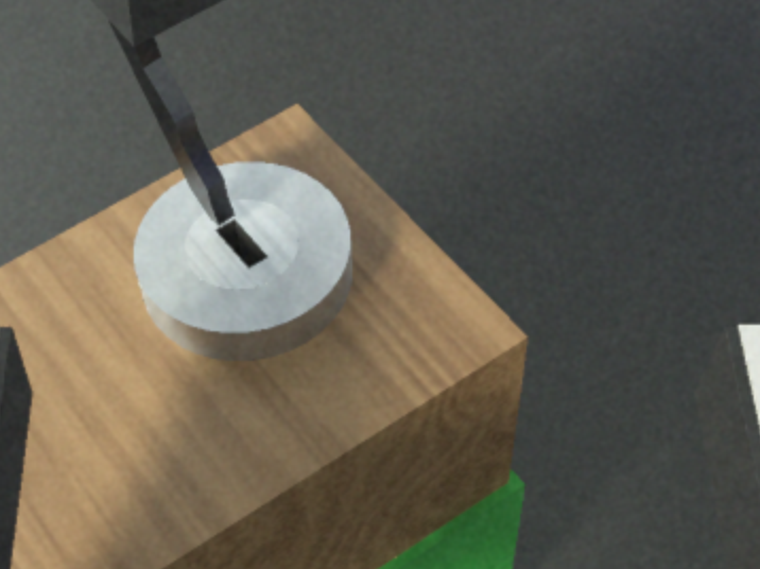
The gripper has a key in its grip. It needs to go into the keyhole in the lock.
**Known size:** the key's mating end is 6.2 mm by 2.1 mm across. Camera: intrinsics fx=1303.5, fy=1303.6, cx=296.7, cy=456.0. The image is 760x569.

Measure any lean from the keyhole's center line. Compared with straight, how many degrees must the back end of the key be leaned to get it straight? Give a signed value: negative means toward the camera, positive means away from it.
-15.8°
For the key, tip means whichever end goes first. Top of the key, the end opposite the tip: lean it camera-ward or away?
Camera-ward
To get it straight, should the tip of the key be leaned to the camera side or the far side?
Lean it 15.8° to the far side.
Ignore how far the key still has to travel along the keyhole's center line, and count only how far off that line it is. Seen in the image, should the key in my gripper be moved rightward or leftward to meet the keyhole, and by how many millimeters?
Rightward, 1.4 mm
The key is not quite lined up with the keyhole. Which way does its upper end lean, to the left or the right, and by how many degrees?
To the left, 13.1°
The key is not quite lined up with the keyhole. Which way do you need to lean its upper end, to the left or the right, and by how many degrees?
To the right, 13.1°
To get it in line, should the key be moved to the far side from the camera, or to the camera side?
To the camera side, 2.6 mm.
